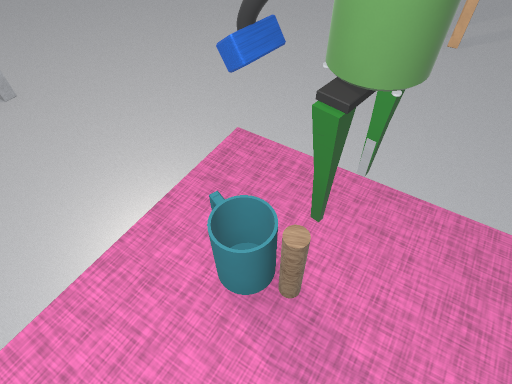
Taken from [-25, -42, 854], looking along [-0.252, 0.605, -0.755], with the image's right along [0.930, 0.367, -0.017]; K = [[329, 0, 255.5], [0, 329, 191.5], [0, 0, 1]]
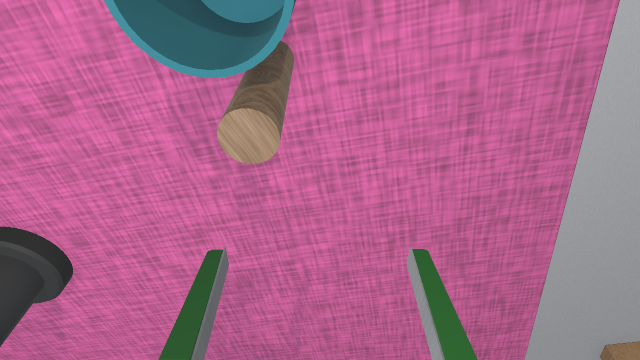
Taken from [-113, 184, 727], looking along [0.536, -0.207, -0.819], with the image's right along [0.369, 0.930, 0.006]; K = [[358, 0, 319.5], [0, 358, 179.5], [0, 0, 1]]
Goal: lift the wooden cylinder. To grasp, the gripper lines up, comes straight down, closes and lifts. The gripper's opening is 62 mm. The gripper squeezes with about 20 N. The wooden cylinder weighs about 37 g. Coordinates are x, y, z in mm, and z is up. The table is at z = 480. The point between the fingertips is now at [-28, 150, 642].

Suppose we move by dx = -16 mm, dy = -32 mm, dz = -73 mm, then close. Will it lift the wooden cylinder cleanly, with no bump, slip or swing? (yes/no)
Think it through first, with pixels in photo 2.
Open fingertips: [186, 144] and [309, 143]
Their height above the table: 89 mm
Way in: clear.
The fingers overlap it by 23 mm from their tips.
They only catch its edge, so the first finger pushes it aside.
Answer: no

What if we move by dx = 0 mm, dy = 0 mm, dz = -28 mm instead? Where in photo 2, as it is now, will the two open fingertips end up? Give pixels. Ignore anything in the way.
[241, 204] and [393, 204]

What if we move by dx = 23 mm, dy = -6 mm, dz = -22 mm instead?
[253, 255] and [397, 254]

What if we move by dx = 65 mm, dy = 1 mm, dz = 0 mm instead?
[303, 350] and [444, 349]

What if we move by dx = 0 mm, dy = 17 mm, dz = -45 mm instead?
[283, 168] and [425, 168]

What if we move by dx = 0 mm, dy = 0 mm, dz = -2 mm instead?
[228, 251] and [406, 251]

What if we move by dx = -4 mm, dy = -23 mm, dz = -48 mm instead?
[201, 185] and [335, 185]

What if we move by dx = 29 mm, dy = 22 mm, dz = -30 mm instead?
[317, 234] and [457, 234]

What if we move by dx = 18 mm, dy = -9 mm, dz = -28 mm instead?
[243, 239] and [384, 238]
